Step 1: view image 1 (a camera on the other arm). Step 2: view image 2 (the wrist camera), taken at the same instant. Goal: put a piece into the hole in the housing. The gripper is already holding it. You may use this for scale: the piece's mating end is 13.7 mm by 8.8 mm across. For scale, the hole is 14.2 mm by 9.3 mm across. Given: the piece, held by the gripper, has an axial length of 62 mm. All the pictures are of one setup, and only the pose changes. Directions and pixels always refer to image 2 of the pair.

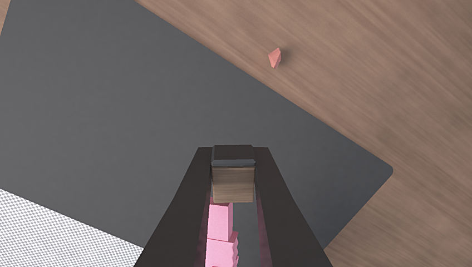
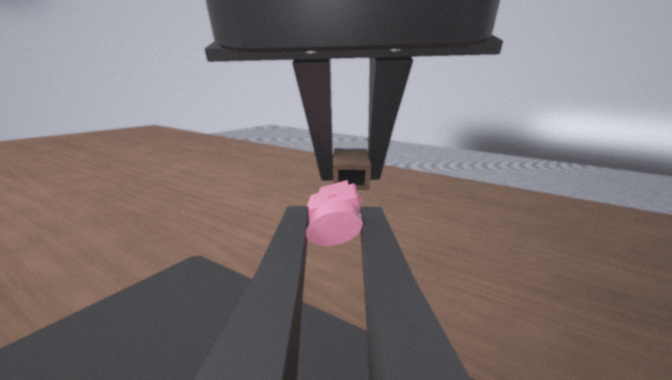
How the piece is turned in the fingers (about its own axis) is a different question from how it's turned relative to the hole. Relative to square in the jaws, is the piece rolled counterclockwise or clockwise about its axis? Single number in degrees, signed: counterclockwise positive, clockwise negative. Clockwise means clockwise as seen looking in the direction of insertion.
16
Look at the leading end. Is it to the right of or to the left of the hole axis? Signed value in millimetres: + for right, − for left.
-8
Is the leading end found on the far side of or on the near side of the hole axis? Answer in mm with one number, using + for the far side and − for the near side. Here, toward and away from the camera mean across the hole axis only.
3

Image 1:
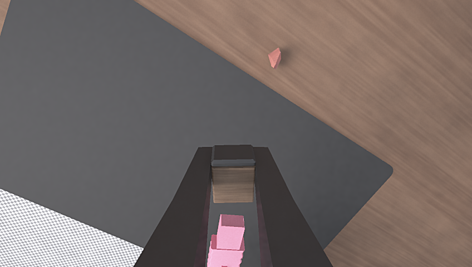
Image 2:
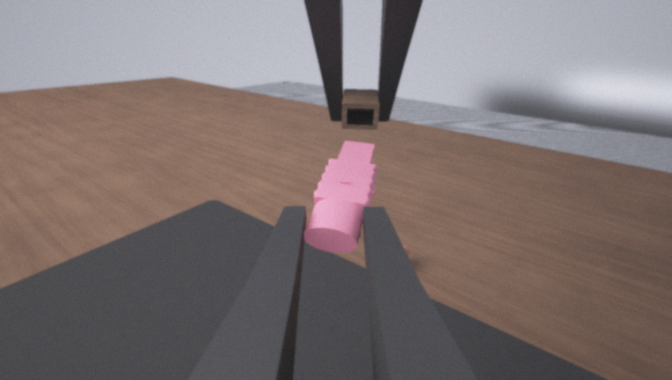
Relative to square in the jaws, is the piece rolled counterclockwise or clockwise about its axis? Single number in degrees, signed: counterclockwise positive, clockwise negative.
-1
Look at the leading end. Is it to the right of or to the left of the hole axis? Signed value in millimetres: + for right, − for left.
-1
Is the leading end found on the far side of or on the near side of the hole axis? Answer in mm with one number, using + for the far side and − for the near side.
5

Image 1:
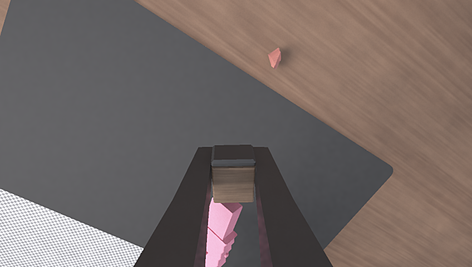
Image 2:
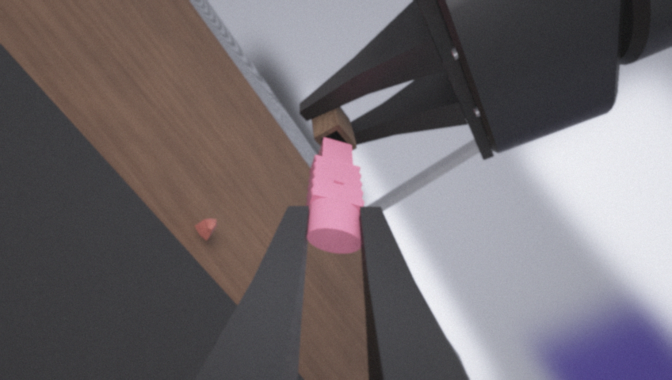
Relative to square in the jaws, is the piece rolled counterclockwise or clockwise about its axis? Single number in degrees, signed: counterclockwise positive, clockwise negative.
-17
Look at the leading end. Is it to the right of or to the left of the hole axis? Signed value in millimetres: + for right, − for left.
-1
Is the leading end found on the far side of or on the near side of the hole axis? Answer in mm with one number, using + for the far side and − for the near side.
-3

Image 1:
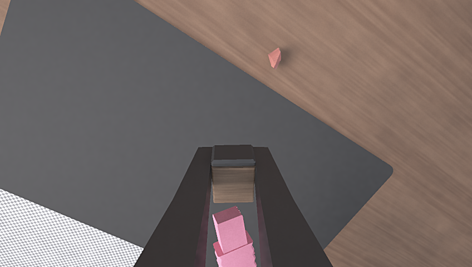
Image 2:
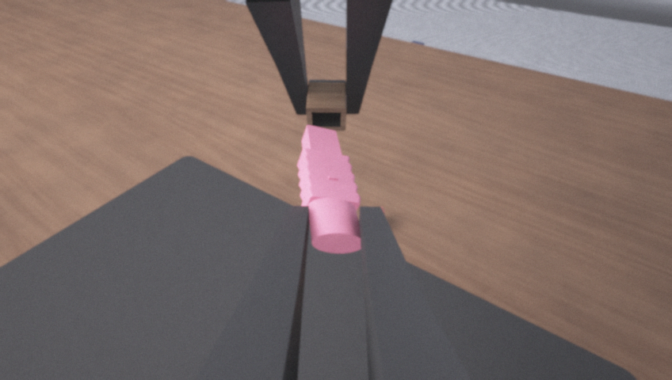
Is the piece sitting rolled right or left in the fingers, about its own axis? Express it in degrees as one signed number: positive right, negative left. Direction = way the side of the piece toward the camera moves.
19
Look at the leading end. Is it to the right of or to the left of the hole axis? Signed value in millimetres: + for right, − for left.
-3
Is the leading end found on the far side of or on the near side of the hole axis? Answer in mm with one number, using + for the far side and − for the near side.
-2

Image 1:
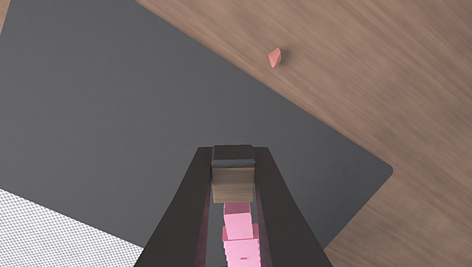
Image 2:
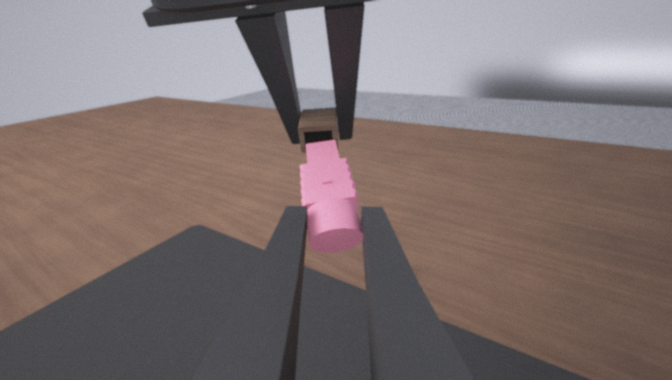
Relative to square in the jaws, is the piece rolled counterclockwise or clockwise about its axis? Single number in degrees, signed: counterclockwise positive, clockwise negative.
6
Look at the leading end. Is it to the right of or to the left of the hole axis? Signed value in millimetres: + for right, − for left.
2
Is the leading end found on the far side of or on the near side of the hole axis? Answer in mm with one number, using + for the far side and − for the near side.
0

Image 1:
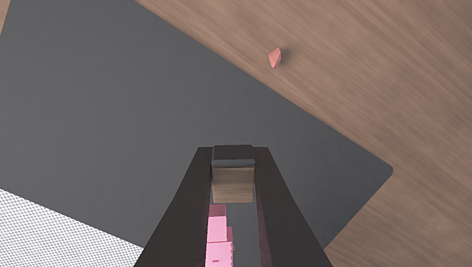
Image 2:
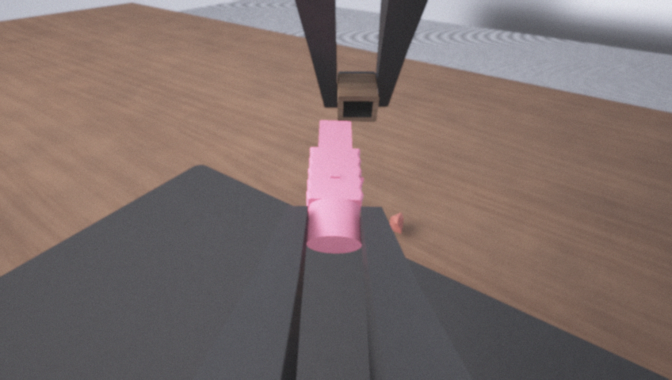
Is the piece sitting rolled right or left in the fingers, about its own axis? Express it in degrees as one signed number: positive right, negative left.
2
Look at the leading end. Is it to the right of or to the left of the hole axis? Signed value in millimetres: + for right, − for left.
-11
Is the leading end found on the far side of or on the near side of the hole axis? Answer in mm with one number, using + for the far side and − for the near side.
0
